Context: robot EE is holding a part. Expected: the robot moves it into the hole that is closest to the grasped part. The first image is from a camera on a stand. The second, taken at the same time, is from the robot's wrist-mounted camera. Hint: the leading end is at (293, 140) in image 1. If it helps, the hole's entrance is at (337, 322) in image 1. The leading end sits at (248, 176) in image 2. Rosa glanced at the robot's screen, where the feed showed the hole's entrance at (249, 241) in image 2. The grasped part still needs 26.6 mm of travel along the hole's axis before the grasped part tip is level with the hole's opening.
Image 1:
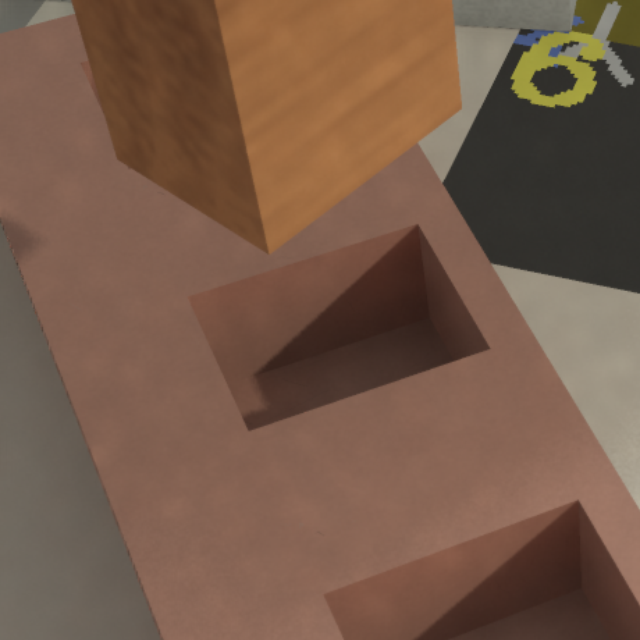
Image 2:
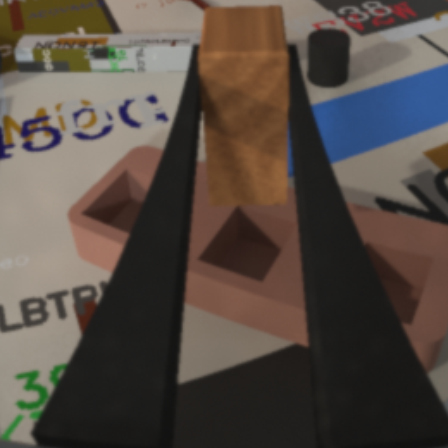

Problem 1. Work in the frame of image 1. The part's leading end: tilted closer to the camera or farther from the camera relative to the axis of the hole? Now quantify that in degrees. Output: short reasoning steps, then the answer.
Leading end at (293, 140)
10 mm back along its center line: (278, 60)
If it were straight, that would be at (278, 60)
The difference has a component of 0.0 px farther from the camera
At about 6.67 px/mm, that's 0.0 / 6.67 = 0.0 mm
Its rear end leans asin(0.0 / 10) = 0° that way
=> 0 degrees
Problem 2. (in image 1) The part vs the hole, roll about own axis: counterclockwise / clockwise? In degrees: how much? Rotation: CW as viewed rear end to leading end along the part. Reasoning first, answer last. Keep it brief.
Across its leading end, its midline runs from (200, 208) to (380, 78)
Matched to the hole, that would run from (171, 177) to (411, 106)
So it's rolled about 26° counterclockwise
=> counterclockwise, 26 degrees
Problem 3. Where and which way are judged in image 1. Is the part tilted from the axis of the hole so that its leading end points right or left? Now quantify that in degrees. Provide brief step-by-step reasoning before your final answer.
Leading end at (293, 140)
10 mm back along its center line: (278, 60)
If it were straight, that would be at (278, 60)
The difference has a component of 0.0 px right
At about 10.66 px/mm, that's 0.0 / 10.66 = 0.0 mm
Its rear end leans asin(0.0 / 10) = 0° that way
=> 0 degrees
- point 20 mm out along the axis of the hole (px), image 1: (312, 187)
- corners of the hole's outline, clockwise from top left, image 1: (187, 296), (417, 223), (490, 348), (248, 431)
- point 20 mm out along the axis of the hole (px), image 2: (247, 195)
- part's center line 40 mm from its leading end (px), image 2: (244, 57)
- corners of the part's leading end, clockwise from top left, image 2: (216, 150), (279, 149), (283, 204), (213, 205)
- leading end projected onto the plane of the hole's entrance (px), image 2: (250, 239)
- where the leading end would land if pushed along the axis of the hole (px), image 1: (328, 325)
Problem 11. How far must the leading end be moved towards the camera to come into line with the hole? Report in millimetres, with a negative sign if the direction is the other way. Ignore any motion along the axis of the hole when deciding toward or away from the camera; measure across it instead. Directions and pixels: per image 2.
1.0
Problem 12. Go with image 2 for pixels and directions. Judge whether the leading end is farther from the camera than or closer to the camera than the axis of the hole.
farther
